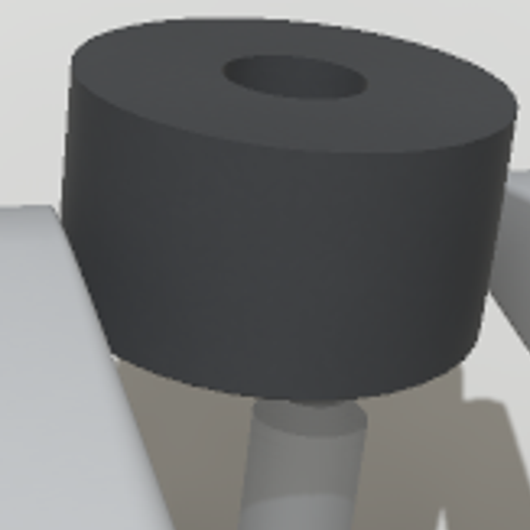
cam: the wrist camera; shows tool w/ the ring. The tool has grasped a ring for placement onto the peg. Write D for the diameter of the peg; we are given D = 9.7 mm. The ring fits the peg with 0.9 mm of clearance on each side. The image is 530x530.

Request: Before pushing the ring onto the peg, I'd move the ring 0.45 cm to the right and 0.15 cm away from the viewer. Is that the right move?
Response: No. Swing the ring's back end 5° away from the viewer, pivoting on its leading end. Then make that move, and guide it straight on.
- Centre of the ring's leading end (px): (268, 299)
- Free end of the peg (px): (312, 392)
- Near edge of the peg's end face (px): (311, 406)
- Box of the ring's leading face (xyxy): [54, 218, 478, 402]
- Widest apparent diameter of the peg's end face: 72 px
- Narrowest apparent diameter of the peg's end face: 27 px
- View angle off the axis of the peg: 68°
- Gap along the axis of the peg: 0.82 cm
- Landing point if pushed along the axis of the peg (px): (257, 394)
